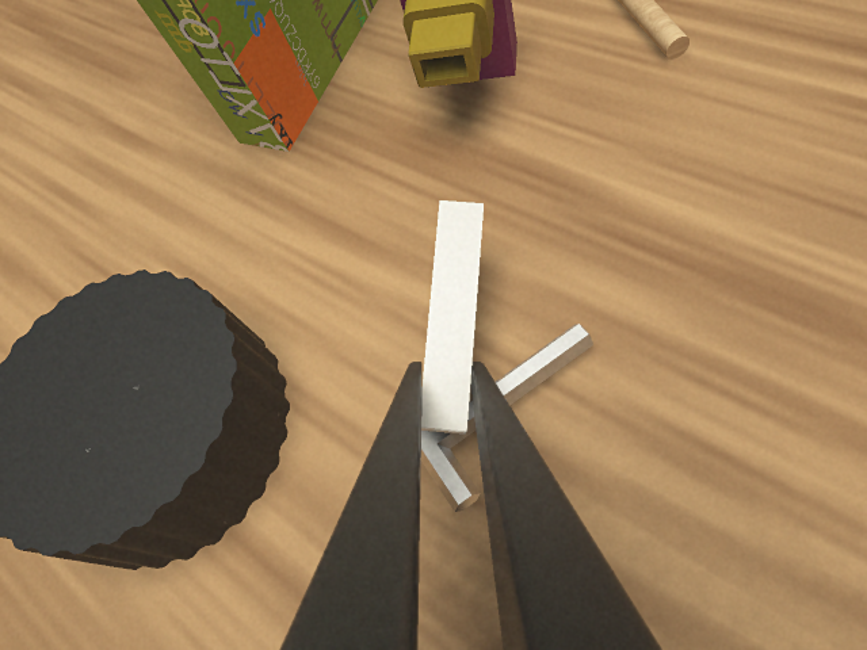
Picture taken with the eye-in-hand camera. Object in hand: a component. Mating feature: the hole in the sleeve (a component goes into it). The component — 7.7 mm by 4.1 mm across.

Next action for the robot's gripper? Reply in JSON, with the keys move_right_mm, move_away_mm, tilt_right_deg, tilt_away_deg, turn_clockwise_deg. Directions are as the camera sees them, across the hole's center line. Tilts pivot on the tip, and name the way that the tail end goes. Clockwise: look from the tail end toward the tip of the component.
{"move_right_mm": -5.8, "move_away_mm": -2.7, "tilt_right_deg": -1, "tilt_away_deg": -12, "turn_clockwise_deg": -14}
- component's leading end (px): [461, 206]
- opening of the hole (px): [444, 68]
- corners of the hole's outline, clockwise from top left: [419, 60], [463, 54], [468, 76], [425, 81]
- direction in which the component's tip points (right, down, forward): [0.09, -0.97, 0.24]
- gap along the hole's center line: 30.0 mm
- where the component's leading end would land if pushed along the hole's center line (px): [472, 82]
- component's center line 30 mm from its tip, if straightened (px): [447, 363]
